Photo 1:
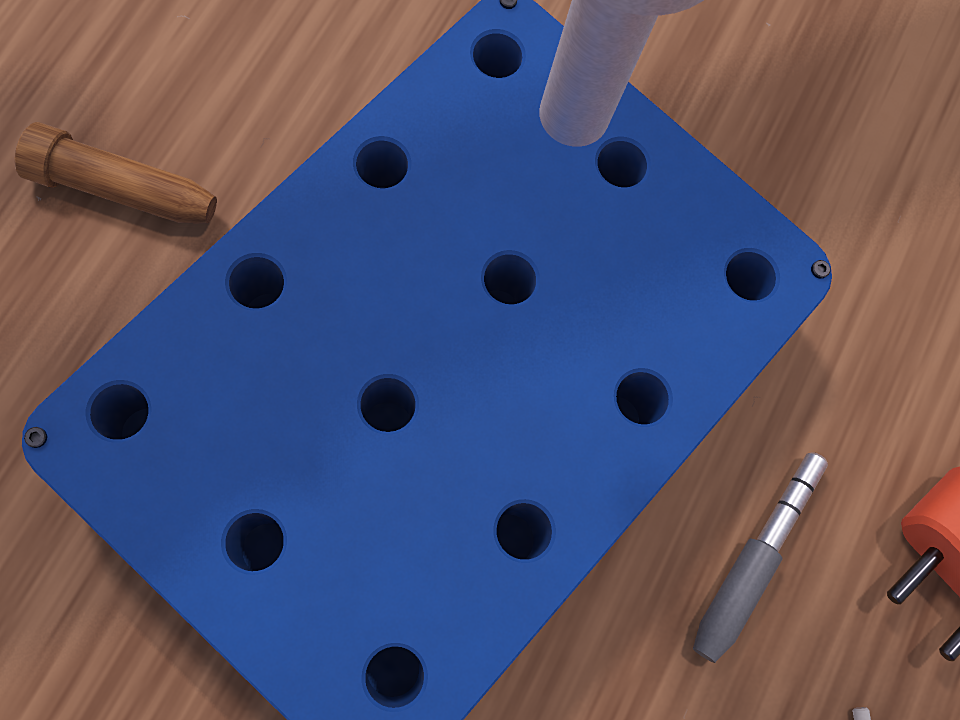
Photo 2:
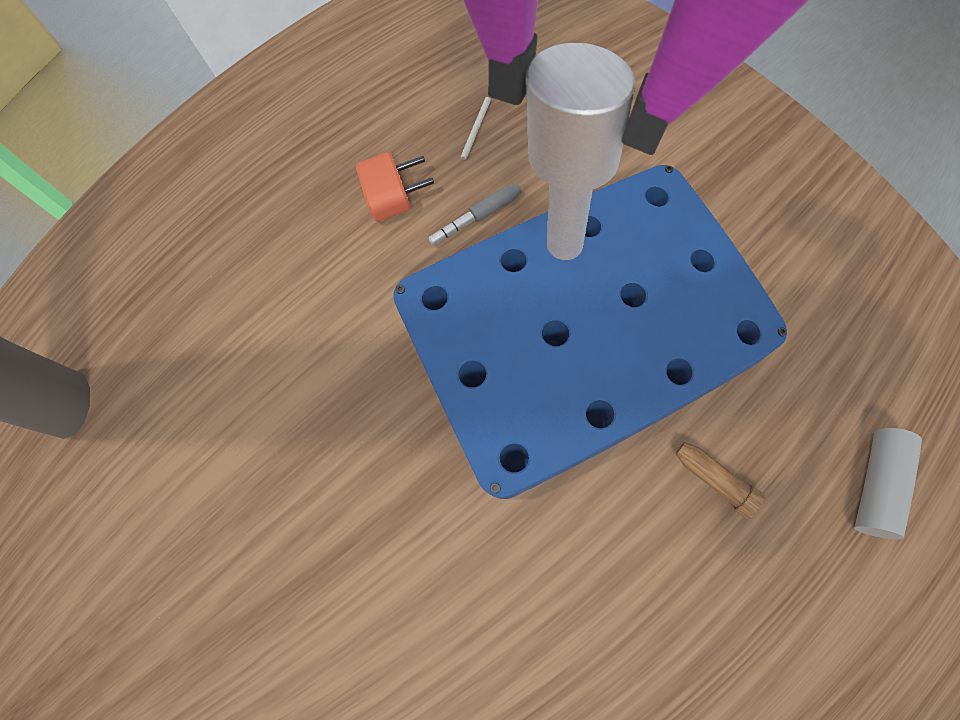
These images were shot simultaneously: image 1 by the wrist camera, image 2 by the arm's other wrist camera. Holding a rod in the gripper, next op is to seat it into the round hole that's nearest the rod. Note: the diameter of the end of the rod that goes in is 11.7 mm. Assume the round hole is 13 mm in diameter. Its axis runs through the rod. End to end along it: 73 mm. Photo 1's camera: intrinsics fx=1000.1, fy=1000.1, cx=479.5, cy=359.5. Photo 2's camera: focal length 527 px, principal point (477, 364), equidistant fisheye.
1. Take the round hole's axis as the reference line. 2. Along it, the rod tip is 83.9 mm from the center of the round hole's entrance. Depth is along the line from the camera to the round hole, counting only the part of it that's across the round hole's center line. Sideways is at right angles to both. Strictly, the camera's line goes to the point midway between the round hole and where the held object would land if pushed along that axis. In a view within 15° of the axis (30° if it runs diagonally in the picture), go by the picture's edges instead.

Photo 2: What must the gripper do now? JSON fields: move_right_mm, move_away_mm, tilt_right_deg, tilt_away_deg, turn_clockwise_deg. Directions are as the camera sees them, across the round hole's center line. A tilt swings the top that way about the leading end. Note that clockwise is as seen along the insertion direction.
{"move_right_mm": 0.0, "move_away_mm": 0.1, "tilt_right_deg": 0, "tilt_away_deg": 0, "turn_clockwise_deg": 0}
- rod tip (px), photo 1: (574, 114)
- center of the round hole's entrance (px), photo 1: (510, 278)
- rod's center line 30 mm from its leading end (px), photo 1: (614, 7)
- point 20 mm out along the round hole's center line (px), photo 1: (521, 249)
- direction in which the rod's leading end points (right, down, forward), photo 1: [-0.09, 0.24, 0.97]
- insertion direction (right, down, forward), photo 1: [-0.10, 0.24, 0.97]
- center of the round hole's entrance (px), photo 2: (555, 332)
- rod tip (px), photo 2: (564, 244)
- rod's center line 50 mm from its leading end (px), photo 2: (575, 143)
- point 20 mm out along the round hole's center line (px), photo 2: (557, 316)
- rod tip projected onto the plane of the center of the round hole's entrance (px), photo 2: (555, 332)
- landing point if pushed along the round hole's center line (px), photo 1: (510, 277)
